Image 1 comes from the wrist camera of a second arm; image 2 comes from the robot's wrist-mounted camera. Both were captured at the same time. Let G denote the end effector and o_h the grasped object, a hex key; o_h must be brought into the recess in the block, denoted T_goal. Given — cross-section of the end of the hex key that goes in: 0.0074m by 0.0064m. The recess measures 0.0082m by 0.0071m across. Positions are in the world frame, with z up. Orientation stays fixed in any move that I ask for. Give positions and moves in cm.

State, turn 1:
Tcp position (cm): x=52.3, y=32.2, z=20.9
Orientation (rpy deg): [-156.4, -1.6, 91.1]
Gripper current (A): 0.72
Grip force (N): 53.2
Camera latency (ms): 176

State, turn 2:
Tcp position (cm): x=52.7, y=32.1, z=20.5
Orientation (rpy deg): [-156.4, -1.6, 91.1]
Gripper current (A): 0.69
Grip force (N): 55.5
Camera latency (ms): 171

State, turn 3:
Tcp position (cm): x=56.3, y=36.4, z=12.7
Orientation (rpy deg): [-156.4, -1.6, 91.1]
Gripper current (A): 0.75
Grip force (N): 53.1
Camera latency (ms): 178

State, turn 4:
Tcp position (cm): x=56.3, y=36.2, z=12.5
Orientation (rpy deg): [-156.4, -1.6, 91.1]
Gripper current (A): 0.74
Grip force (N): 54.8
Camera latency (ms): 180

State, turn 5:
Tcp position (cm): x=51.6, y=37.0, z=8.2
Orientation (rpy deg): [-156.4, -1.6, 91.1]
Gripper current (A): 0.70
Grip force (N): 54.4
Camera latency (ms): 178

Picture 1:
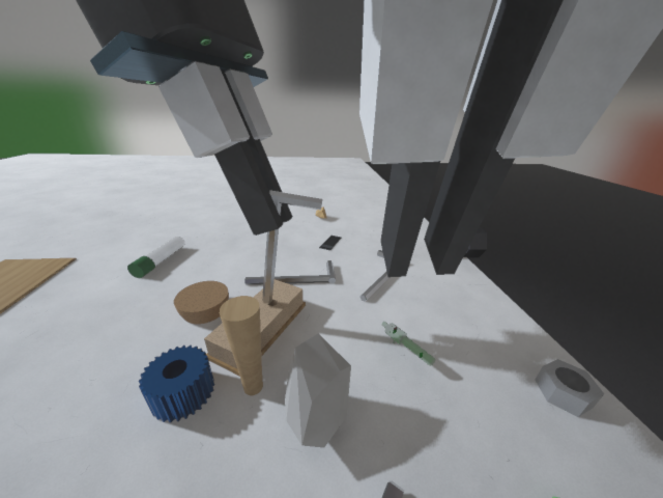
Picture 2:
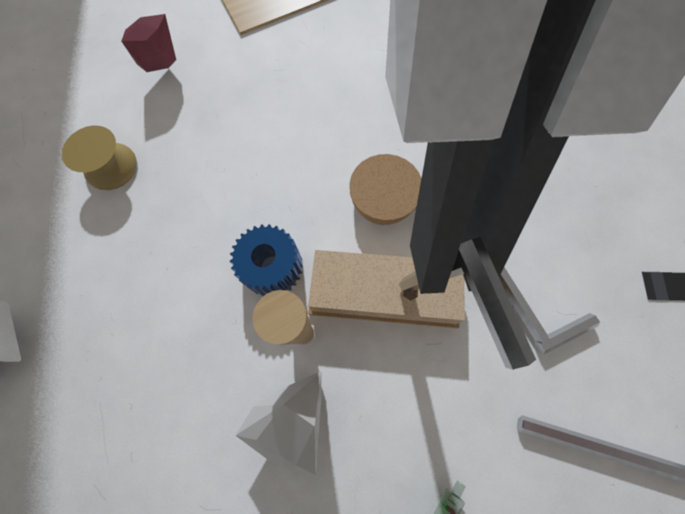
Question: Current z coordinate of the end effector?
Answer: 8.2 cm
